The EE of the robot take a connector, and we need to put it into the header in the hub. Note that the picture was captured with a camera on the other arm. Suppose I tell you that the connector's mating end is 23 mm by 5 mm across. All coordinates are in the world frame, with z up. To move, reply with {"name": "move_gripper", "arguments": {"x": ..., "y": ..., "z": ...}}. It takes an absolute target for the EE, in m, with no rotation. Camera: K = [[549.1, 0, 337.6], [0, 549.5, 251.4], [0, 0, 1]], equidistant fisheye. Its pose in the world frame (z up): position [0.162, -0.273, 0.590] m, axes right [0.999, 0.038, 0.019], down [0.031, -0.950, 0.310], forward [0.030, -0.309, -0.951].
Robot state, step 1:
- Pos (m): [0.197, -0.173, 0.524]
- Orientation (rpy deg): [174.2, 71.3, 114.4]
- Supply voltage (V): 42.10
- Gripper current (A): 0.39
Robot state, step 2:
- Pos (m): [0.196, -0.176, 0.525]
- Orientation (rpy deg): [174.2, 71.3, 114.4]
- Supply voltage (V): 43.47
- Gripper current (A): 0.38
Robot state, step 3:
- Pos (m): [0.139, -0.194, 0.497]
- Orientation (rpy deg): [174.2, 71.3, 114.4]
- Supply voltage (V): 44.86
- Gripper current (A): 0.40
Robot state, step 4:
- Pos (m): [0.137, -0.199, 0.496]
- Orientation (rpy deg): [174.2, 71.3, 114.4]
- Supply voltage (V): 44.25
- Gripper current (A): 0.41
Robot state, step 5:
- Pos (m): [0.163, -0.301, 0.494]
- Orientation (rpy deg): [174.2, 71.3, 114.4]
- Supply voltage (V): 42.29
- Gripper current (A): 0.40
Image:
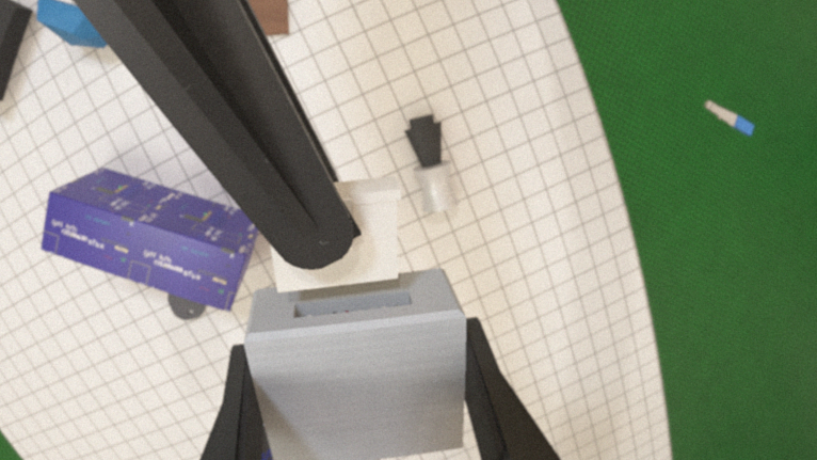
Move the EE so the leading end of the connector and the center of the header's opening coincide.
{"name": "move_gripper", "arguments": {"x": 0.166, "y": -0.306, "z": 0.494}}

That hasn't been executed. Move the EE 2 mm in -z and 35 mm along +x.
{"name": "move_gripper", "arguments": {"x": 0.198, "y": -0.301, "z": 0.492}}

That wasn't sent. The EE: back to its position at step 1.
{"name": "move_gripper", "arguments": {"x": 0.197, "y": -0.173, "z": 0.524}}
